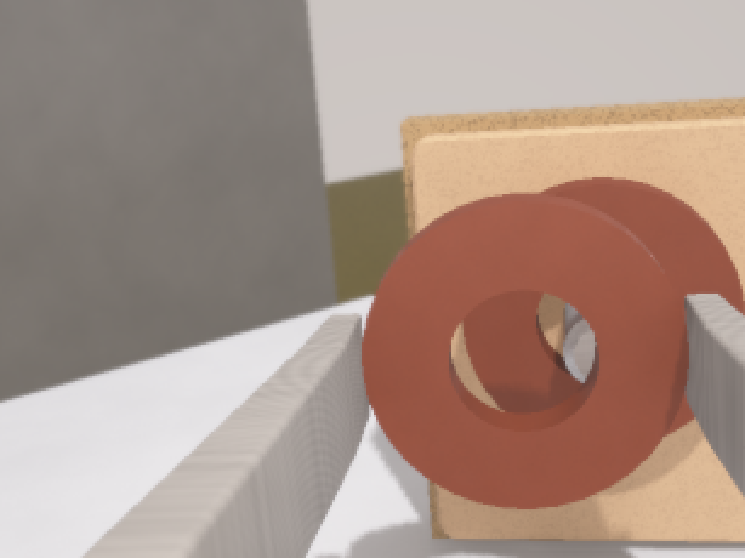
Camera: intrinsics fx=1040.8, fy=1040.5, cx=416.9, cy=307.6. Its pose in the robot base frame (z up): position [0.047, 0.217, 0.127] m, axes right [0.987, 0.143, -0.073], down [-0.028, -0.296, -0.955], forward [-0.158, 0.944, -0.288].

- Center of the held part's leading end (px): (522, 346)
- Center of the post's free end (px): (603, 355)
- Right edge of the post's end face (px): (633, 356)
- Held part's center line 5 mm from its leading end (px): (523, 355)
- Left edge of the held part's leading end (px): (367, 344)
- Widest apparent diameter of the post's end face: 60 px
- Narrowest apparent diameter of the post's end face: 55 px
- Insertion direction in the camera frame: [0.14, -0.30, 0.94]
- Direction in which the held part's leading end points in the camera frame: [0.08, -0.29, 0.95]
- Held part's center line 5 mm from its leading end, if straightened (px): (521, 356)
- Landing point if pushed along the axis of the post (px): (523, 336)
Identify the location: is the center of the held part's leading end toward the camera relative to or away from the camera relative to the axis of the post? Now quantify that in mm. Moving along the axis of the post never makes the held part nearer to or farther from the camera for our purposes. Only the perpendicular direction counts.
3.1 mm toward
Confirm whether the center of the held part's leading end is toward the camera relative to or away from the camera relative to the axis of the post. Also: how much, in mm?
3.1 mm toward
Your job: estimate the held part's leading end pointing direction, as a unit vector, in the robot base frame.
[-0.07, 1.00, -0.01]
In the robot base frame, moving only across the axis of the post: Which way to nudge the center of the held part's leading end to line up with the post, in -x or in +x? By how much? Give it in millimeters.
14.9 mm +x
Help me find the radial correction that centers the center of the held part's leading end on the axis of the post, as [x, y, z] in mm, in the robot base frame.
[14.9, 0.0, -4.0]
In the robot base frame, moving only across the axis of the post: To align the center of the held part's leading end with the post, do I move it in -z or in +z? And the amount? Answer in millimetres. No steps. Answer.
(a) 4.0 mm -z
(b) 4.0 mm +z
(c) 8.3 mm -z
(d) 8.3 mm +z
a
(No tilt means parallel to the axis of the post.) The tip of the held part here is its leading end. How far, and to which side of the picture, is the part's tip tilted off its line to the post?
3.9° to the left
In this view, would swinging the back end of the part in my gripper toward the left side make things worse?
No
